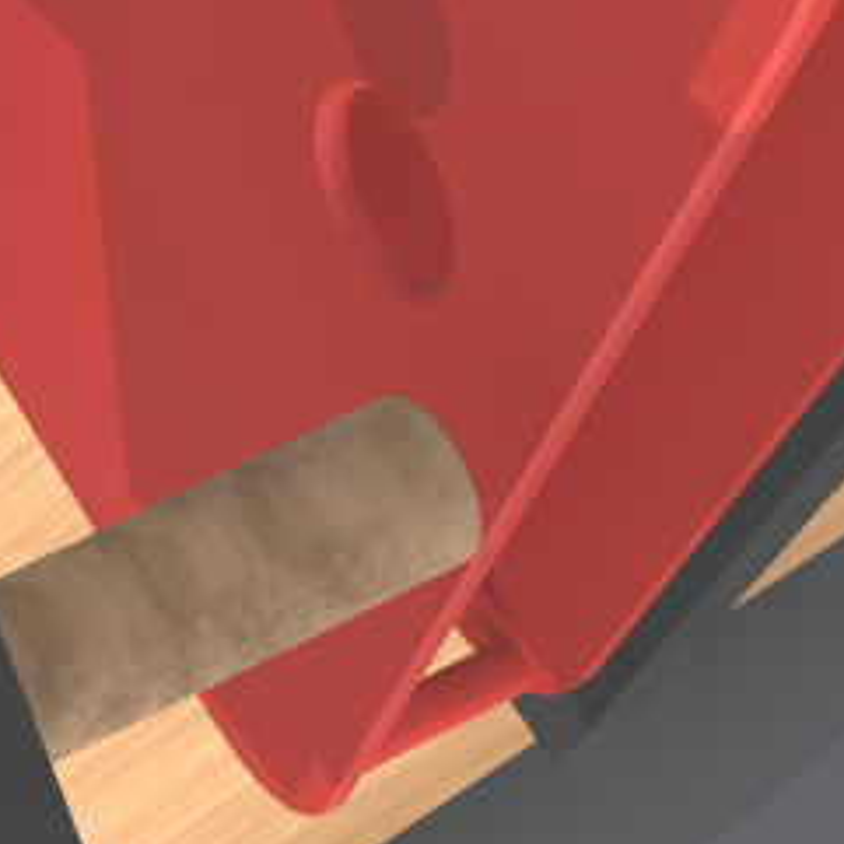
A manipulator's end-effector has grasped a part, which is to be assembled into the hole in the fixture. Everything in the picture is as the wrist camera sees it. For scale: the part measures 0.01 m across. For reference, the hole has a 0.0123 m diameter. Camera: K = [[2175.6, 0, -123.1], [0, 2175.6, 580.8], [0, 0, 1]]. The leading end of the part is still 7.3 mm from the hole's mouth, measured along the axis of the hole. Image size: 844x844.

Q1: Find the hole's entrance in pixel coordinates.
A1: (382,194)

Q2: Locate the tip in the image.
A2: (424,479)

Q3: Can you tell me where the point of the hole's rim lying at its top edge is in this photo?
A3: (337,96)

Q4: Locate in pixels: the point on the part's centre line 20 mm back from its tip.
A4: (104,632)

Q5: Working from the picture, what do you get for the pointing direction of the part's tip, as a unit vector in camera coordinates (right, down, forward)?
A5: [0.89, -0.41, 0.20]

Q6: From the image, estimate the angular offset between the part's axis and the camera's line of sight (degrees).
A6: 65 degrees

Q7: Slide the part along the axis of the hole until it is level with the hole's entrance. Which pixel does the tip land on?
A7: (535,426)

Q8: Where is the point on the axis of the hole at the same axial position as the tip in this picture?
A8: (273,242)

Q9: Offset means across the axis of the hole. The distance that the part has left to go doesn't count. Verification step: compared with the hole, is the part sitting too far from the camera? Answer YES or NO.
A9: NO

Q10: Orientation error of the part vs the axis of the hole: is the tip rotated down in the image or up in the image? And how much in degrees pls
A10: 0 degrees

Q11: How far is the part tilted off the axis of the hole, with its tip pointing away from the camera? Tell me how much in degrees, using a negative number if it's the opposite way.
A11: 0

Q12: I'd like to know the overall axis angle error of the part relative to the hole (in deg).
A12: 0 degrees

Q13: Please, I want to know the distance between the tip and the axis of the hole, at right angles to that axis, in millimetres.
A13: 16 mm
